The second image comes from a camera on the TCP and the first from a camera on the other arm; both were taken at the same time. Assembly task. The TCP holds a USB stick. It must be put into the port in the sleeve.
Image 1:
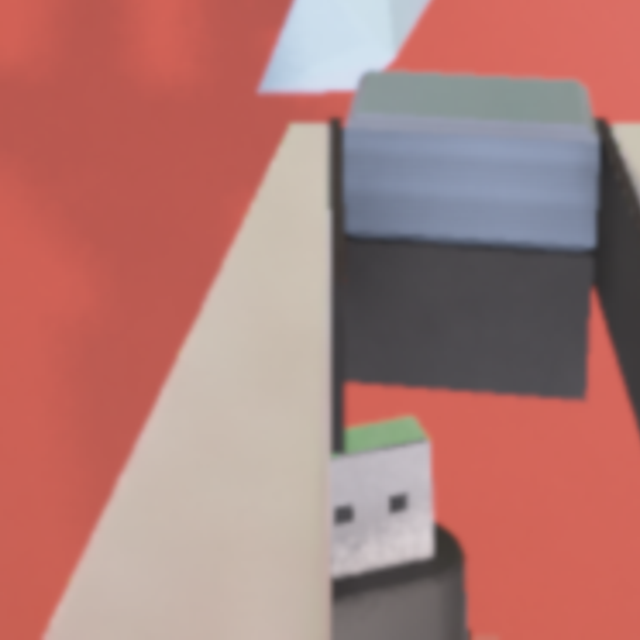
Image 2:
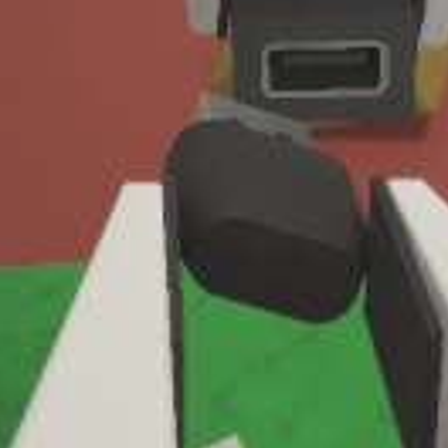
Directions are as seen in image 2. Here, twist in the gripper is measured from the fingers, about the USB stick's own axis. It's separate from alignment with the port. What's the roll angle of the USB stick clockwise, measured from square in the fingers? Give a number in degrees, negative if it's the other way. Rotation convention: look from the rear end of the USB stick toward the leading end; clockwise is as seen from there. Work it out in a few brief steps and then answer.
Across its leading end, its midline runs from x=195, y=108 to x=299, y=140
Square in the fingers, that would run from x=192, y=125 to x=303, y=123
So it's rolled about 20° clockwise
Answer: +20
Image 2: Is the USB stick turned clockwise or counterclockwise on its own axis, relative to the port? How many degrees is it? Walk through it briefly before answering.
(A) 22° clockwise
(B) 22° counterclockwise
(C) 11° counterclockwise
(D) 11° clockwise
Across its leading end, its midline runs from x=195, y=108 to x=299, y=140
Matched to the port, that would run from x=192, y=127 to x=303, y=121
So it's rolled about 22° clockwise
Answer: A
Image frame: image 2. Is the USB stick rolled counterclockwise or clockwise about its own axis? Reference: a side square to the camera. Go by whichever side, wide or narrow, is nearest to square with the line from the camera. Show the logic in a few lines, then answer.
Across its leading end, its midline runs from x=195, y=108 to x=299, y=140
Square to the camera, that would run from x=193, y=134 to x=302, y=114
So it's rolled about 31° clockwise
Answer: clockwise
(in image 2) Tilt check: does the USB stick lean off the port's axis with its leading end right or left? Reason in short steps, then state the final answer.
Leading end at x=248, y=124
20 mm back along its center line: x=265, y=217
If it were straight, that would be at x=254, y=222
The difference has a component of 11.8 px right
At about 10.67 px/mm, that's 11.8 / 10.67 = 1.1 mm
Its rear end leans asin(1.1 / 20) = 3° that way, so its leading end points left
Answer: left
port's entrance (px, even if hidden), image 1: x=463, y=351
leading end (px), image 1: x=361, y=437
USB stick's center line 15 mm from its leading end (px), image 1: x=367, y=586
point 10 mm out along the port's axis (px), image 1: x=460, y=452
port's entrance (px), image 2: x=324, y=69
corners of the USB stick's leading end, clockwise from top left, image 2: x=203, y=90, x=307, y=123, x=292, y=158, x=188, y=126
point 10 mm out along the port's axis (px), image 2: x=332, y=108
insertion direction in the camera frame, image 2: [0.02, -0.33, 0.95]
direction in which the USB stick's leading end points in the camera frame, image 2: [-0.03, -0.30, 0.95]
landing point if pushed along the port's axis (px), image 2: x=245, y=83
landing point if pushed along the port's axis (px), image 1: x=364, y=334
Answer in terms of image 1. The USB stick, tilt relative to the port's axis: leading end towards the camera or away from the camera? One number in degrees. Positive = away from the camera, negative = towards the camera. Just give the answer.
+2
